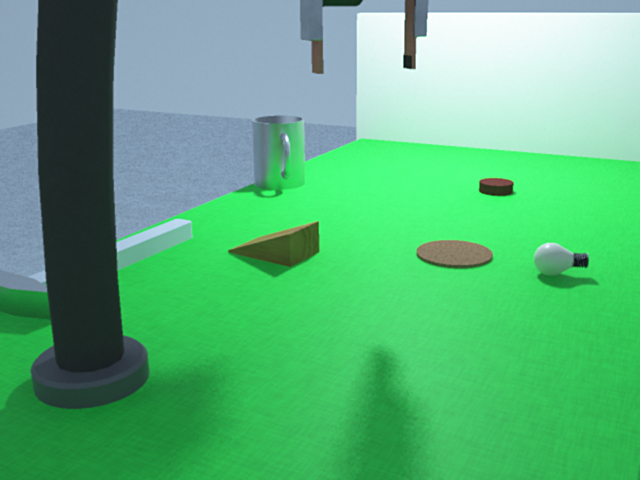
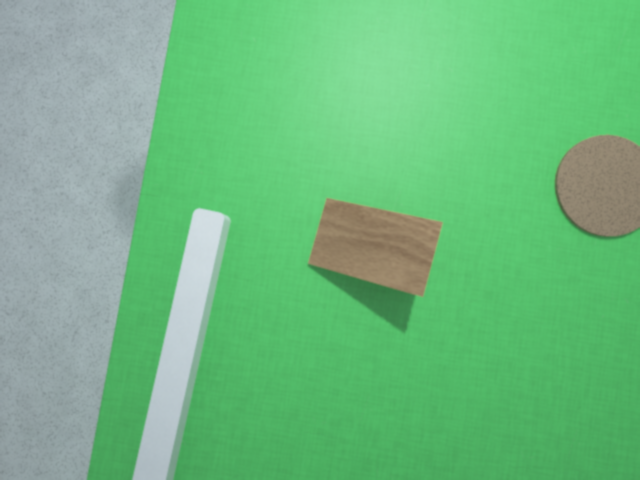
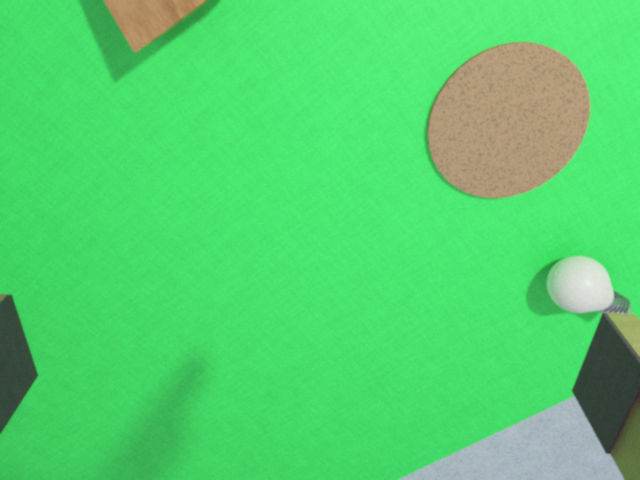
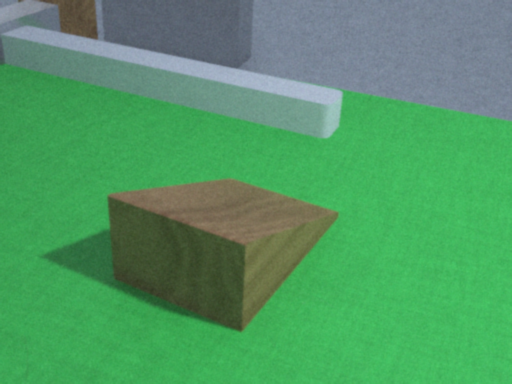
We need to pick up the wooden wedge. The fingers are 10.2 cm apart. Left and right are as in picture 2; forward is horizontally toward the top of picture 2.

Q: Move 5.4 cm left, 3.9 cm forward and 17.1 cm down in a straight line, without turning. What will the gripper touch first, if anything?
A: Nothing
